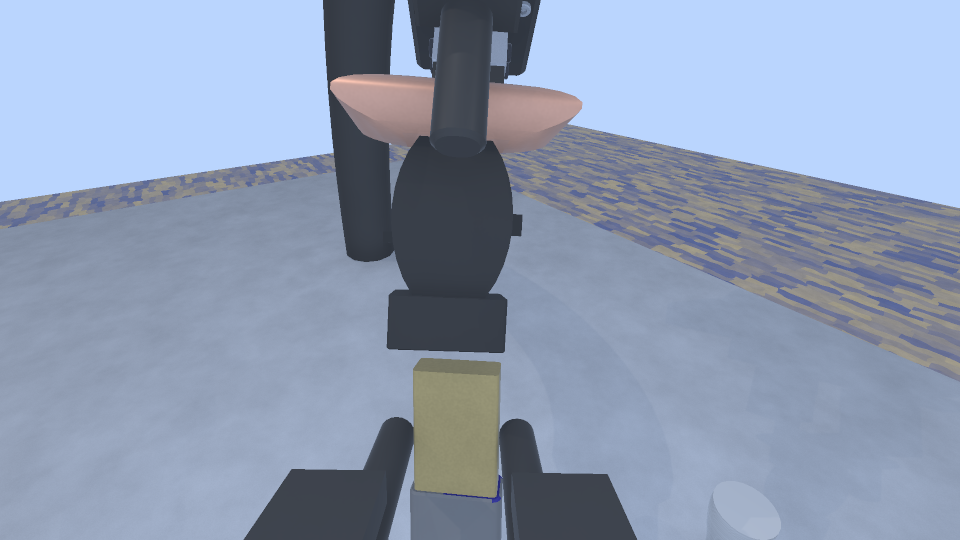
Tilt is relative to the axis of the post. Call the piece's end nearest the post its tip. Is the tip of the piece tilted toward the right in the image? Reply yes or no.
no
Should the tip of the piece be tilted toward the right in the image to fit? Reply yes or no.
yes
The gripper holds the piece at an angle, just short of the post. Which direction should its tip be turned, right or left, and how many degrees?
Right, 2.6 degrees
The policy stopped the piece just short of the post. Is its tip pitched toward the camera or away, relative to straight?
Its tip is pitched toward the camera.
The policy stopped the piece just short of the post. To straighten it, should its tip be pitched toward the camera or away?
Its tip should be pitched away from the camera.
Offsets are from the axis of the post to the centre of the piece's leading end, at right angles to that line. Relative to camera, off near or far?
Near
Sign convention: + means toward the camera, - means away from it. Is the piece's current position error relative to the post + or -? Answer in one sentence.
The error is +.
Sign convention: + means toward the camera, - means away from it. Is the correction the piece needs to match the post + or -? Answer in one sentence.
The correction is -.
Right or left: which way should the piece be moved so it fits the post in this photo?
right
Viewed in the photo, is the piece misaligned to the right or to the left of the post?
Left
